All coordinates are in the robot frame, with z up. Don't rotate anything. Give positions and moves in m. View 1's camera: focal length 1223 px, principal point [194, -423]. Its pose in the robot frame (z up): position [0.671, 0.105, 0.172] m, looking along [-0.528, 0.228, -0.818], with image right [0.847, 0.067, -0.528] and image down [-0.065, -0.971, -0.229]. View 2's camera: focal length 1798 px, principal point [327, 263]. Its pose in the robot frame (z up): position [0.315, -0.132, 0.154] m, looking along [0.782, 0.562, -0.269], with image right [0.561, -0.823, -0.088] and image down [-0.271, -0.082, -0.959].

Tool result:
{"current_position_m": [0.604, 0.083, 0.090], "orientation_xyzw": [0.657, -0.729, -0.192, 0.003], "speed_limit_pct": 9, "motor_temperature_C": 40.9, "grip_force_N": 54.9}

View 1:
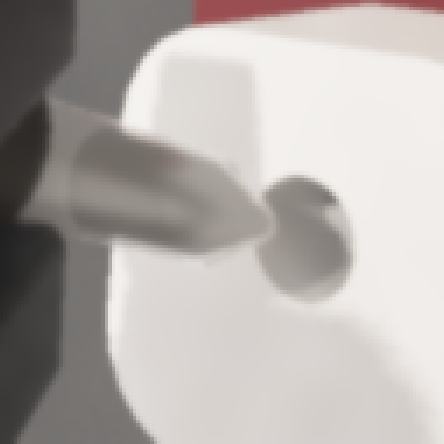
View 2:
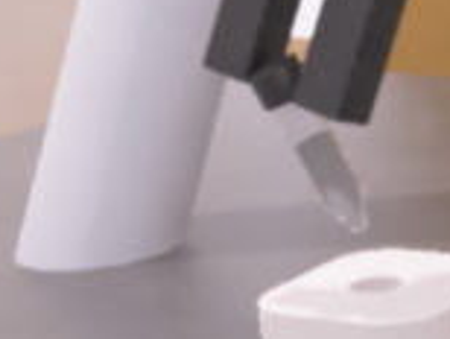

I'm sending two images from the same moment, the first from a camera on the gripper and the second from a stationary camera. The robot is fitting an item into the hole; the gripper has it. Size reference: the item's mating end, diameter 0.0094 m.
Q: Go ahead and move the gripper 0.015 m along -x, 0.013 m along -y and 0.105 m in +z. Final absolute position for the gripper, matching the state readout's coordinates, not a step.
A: [0.589, 0.070, 0.195]
